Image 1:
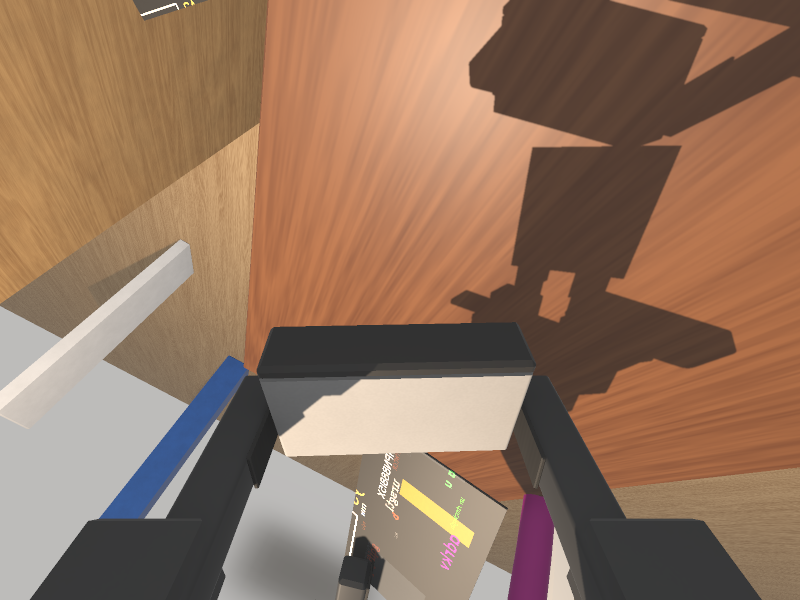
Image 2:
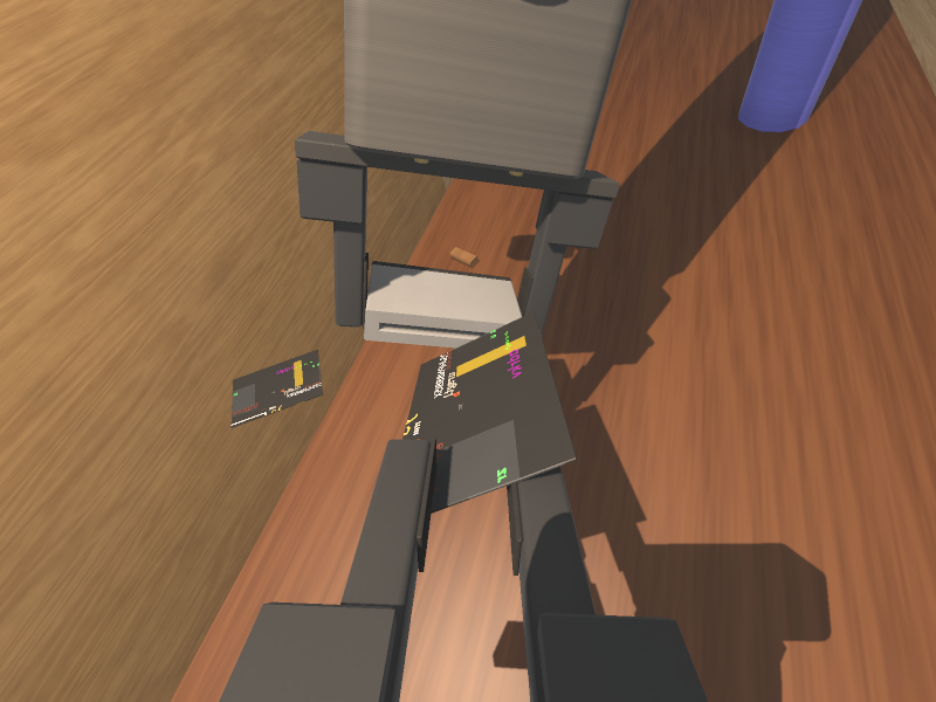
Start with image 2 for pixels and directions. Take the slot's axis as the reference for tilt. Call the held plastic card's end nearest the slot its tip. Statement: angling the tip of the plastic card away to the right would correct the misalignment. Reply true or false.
false
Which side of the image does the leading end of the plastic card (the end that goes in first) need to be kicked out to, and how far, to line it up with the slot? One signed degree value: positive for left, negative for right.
6°
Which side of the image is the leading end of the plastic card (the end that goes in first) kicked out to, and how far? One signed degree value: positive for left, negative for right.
-6°
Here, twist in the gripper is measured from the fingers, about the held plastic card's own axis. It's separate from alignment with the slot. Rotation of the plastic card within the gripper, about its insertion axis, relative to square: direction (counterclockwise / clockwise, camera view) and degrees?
counterclockwise, 29°
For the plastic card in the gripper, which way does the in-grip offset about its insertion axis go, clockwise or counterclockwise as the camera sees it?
counterclockwise
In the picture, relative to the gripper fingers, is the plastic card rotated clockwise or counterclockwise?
It's rotated counterclockwise.
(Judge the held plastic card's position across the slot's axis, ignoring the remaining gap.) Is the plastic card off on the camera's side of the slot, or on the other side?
the camera's side
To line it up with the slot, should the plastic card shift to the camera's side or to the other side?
the other side
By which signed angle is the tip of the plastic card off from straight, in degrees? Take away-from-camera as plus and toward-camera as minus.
+16°
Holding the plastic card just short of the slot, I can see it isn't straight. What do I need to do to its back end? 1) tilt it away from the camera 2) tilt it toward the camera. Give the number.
1
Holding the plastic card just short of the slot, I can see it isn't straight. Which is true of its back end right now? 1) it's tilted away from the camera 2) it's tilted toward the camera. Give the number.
2
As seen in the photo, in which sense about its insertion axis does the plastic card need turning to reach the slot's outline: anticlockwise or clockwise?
clockwise
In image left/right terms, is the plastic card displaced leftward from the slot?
No
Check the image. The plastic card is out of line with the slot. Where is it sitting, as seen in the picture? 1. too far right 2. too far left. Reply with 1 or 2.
1
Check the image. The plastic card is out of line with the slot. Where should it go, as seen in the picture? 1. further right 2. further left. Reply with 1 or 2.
2
